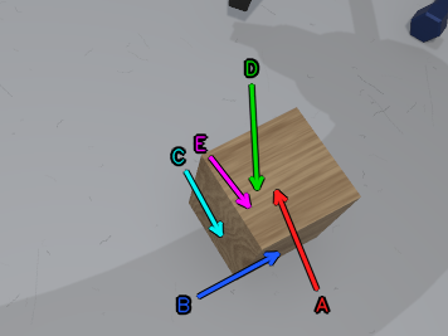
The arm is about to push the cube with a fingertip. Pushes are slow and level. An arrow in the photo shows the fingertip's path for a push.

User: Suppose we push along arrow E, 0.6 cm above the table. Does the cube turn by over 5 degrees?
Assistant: No.
